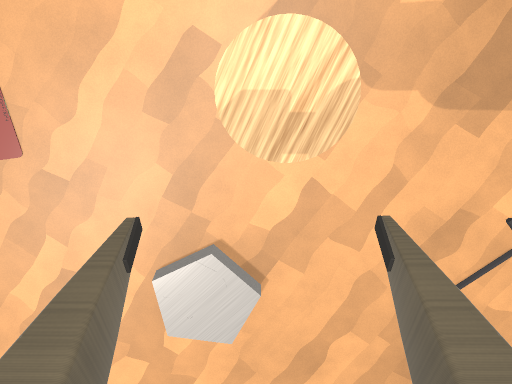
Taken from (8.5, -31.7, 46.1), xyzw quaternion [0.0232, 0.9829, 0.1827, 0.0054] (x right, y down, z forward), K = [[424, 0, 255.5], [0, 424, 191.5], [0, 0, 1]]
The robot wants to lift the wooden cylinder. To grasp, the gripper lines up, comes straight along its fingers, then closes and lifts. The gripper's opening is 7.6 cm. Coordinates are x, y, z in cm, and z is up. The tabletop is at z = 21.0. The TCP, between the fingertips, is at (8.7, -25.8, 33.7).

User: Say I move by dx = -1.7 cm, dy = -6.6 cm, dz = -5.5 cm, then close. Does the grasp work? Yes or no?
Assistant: No
